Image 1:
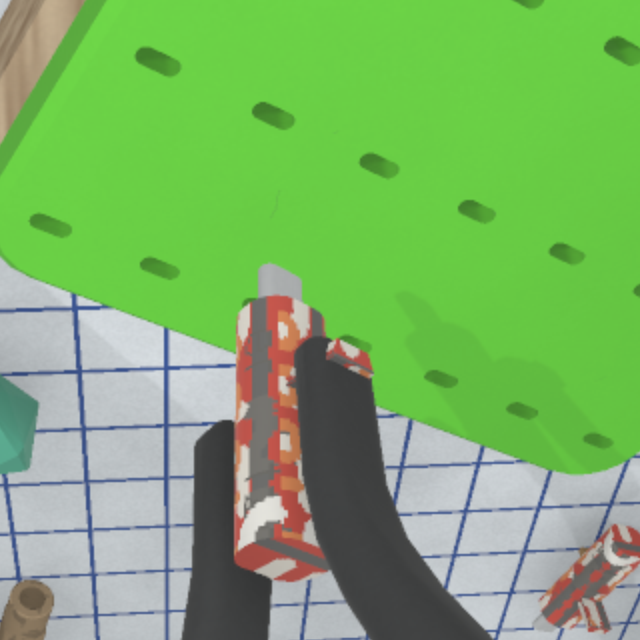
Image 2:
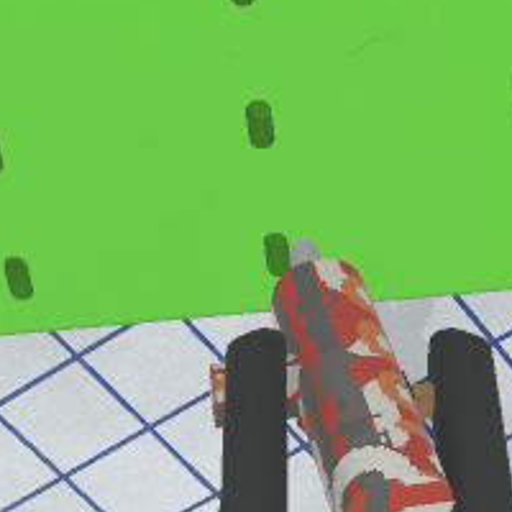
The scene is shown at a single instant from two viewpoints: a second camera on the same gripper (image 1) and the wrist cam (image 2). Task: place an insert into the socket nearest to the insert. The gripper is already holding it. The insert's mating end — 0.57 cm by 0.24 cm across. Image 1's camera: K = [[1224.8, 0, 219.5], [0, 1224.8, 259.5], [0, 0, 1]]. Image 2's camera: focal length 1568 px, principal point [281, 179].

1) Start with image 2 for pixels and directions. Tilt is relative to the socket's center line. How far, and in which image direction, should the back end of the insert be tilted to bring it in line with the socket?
11° to the left
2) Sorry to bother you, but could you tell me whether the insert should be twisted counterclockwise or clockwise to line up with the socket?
Counterclockwise
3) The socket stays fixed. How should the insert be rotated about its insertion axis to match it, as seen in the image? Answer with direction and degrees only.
counterclockwise 6 degrees
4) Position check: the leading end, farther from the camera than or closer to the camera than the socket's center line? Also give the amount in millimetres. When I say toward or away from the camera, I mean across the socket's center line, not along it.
Closer, 0.4 mm
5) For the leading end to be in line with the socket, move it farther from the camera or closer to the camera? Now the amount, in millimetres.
Farther, 0.4 mm
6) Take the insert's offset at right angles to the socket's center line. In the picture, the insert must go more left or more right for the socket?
More left
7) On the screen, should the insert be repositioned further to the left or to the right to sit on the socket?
It should be repositioned further to the left.
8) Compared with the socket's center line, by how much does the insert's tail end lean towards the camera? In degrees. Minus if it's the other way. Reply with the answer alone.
1
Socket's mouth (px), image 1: [273, 116]
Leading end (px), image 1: [280, 275]
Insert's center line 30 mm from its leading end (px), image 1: [284, 516]
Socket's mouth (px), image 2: [260, 124]
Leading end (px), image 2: [302, 264]
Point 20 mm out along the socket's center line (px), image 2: [258, 230]
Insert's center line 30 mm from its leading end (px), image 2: [383, 483]
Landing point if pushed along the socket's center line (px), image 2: [298, 120]
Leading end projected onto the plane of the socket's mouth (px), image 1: [256, 139]
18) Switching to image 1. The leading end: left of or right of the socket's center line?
Left
